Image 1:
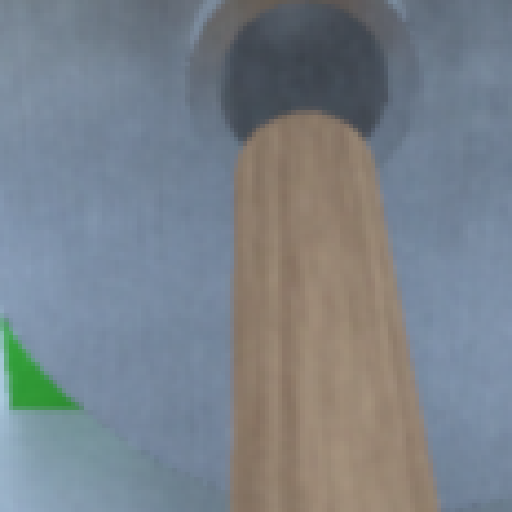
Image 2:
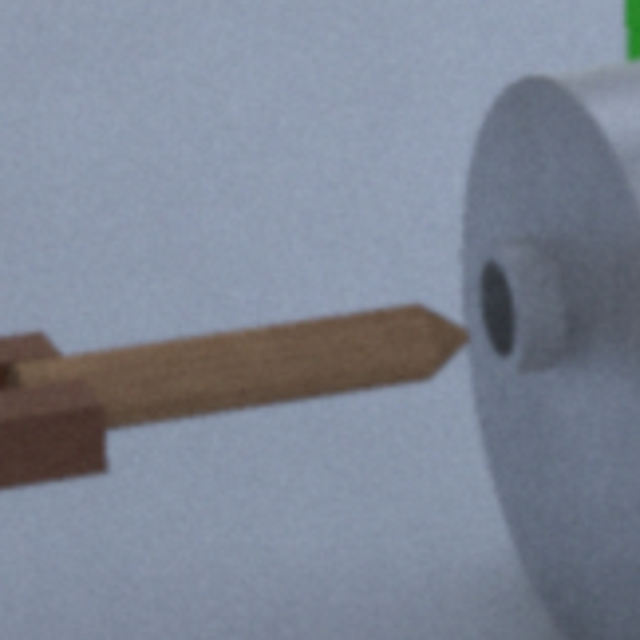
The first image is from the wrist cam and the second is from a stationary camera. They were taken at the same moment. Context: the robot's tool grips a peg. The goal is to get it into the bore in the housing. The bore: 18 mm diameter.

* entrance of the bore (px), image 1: (303,87)
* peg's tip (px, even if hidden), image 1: (302,148)
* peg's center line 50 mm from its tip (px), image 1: (324,405)
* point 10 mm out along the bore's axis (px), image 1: (307,123)
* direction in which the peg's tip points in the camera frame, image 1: [-0.01, -0.59, 0.80]
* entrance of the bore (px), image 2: (497,308)
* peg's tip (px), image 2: (466,335)
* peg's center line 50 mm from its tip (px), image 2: (200,375)
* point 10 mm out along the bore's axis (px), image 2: (445,316)
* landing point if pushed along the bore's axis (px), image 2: (497,330)
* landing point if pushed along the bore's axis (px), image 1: (300,126)

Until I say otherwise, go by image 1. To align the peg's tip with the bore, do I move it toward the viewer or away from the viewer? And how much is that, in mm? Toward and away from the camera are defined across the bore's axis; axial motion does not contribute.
toward, 4.1 mm

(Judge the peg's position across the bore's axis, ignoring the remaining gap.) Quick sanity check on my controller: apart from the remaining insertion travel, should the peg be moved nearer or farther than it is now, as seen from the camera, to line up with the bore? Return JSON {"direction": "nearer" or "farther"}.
{"direction": "nearer"}

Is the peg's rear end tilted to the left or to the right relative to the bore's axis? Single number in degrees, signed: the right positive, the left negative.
0.0

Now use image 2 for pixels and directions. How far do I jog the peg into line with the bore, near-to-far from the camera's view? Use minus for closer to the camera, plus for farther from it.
-1.7 mm

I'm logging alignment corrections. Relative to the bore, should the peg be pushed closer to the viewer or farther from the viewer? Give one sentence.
It should be pushed closer to the viewer.
